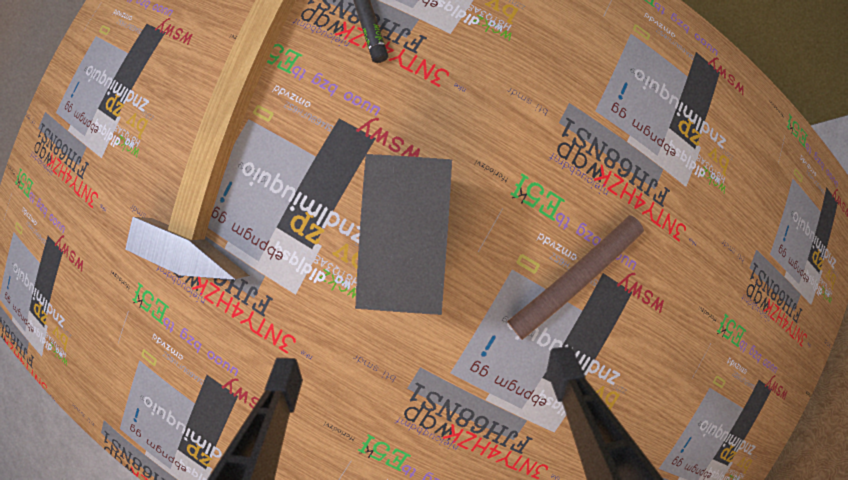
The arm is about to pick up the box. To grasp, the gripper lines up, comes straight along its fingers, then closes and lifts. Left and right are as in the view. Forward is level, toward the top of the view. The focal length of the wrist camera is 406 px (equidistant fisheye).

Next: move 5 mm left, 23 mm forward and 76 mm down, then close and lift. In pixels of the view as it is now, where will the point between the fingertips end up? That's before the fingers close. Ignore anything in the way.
[413, 274]

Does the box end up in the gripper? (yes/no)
no
